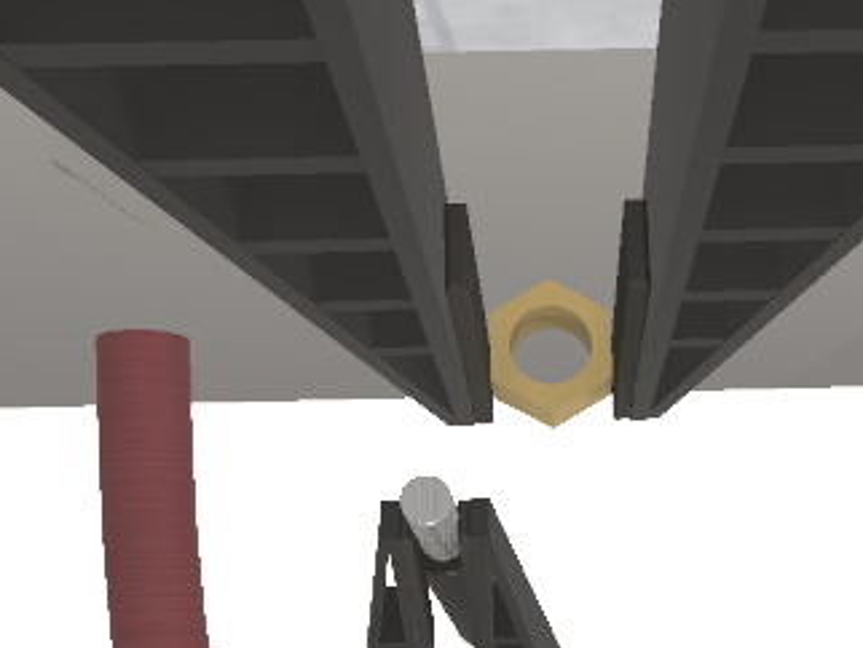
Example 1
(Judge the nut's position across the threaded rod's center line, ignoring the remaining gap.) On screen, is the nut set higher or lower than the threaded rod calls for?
higher
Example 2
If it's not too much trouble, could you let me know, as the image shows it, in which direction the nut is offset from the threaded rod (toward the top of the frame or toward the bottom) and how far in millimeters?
Toward the top of the frame, 3 mm
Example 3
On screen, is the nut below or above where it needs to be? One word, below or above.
above
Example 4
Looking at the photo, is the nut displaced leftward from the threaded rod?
No
